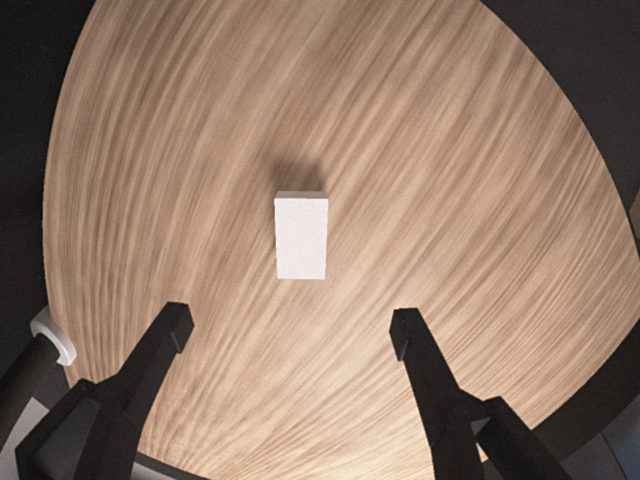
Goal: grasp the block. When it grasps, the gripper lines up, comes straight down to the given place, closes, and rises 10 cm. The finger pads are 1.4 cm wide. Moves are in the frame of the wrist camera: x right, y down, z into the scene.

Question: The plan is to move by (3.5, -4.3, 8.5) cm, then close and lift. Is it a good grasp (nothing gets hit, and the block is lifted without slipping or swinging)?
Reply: No

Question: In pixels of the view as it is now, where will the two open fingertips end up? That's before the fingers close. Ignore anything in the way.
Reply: (287, 228) and (407, 230)

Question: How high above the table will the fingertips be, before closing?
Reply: 0.1 cm

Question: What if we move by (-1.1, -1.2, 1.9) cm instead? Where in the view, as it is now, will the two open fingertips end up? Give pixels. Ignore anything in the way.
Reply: (187, 281) and (361, 286)
